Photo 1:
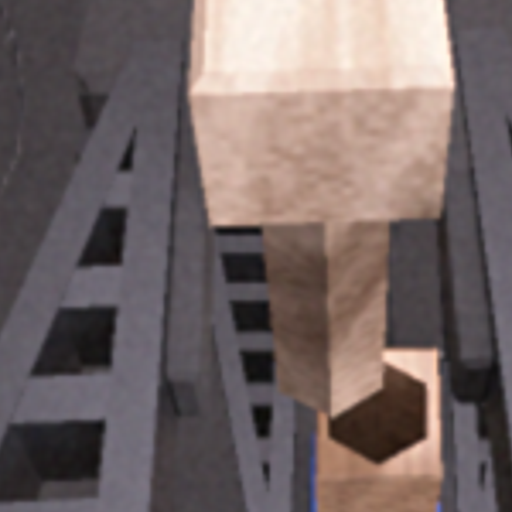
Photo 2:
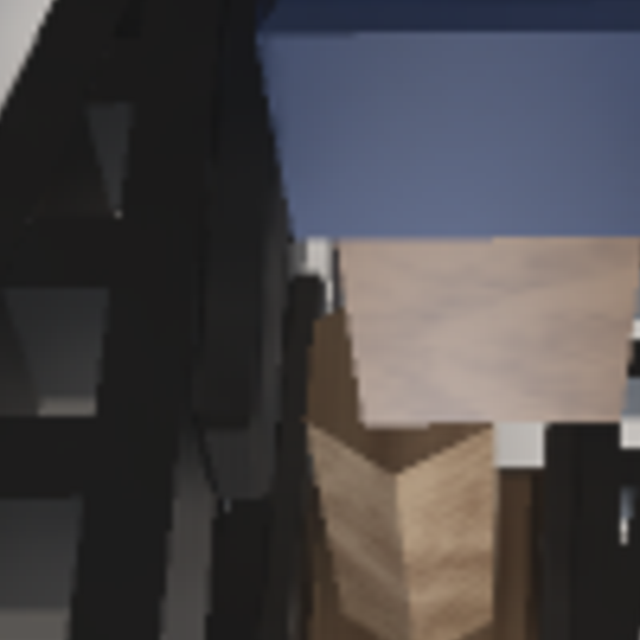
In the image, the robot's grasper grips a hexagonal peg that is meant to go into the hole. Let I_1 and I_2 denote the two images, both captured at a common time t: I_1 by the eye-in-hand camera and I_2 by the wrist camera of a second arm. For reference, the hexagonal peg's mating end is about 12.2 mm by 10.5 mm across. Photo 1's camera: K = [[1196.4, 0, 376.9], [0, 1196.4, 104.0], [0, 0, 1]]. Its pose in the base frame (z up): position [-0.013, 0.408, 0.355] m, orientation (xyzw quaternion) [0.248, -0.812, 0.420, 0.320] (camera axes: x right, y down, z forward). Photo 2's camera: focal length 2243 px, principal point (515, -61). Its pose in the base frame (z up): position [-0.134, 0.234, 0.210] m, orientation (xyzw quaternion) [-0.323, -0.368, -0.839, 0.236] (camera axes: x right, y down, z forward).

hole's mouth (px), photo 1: (378, 410)
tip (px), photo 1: (329, 362)
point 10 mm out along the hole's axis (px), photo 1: (379, 368)
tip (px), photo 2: (401, 373)
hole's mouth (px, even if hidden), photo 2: (491, 291)
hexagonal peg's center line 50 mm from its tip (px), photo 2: (426, 625)
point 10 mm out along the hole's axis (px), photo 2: (491, 360)
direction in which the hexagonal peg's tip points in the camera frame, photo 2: [0.01, -0.54, -0.84]
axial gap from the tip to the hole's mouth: 9 mm
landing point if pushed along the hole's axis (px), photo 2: (395, 309)
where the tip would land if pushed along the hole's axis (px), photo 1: (331, 401)

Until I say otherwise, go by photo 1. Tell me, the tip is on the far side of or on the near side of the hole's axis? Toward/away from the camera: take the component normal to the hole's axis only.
far side

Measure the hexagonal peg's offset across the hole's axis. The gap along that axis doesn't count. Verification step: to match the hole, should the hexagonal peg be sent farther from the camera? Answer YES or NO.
NO

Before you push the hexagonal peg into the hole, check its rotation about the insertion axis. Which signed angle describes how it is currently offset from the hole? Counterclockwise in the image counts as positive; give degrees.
+3°

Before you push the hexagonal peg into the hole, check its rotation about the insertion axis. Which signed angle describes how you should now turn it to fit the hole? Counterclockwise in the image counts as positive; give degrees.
-3°
